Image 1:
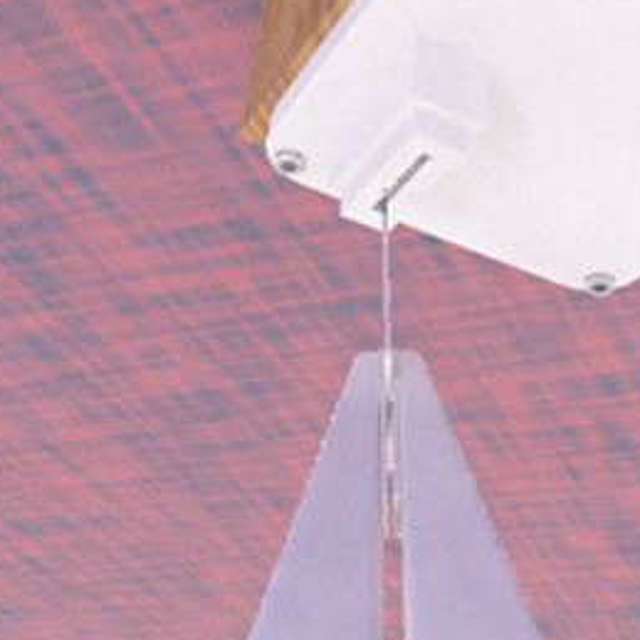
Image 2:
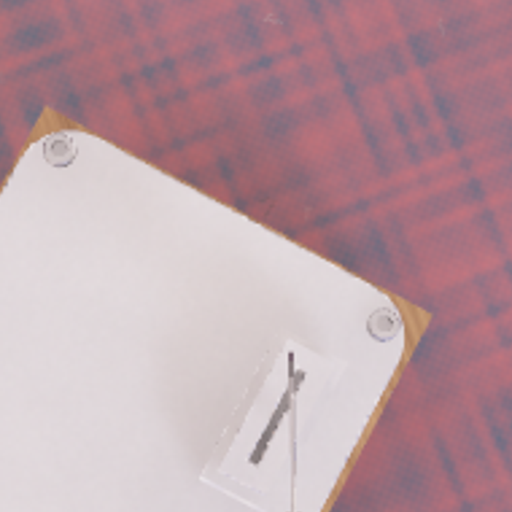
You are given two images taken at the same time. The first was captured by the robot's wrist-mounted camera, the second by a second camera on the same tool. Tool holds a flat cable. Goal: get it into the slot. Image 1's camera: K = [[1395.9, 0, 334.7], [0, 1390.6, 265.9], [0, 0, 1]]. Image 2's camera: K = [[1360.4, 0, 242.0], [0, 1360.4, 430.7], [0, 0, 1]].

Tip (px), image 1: [385, 236]
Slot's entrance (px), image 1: [400, 185]
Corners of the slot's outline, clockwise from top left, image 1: [423, 153], [432, 157], [378, 214], [369, 211]
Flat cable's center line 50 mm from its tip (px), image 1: [389, 409]
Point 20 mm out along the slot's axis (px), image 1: [389, 293]
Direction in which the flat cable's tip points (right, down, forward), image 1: [0.02, -0.43, 0.90]
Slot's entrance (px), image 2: [277, 416]
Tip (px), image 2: [291, 399]
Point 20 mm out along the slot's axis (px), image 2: [289, 404]
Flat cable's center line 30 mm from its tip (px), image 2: [293, 491]
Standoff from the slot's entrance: 8.6 mm
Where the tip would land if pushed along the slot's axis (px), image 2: [286, 405]
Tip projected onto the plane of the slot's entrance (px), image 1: [390, 191]
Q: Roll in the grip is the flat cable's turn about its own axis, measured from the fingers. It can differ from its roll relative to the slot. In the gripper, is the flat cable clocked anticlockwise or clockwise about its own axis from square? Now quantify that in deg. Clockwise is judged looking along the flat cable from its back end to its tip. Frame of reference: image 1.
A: 0°
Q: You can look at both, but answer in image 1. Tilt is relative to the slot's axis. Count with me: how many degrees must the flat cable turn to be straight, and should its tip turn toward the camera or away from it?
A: 30 degrees, toward the camera.
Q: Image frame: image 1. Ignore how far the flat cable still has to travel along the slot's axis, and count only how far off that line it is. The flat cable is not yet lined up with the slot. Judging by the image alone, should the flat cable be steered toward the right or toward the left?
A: Toward the right
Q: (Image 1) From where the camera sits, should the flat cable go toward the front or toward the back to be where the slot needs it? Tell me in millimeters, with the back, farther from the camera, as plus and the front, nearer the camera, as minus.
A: -1.9 mm
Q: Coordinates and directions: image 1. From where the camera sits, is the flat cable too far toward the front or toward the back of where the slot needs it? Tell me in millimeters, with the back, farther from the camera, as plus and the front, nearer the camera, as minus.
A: +1.9 mm
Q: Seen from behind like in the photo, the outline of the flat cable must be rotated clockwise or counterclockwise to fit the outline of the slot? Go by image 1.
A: clockwise
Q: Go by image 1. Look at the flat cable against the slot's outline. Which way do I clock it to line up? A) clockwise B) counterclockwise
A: A
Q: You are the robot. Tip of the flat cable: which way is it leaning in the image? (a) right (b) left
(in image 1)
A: b
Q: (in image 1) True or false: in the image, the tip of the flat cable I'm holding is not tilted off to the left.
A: False
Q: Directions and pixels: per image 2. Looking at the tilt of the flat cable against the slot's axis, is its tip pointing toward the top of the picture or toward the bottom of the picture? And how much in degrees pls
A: Up, 30°
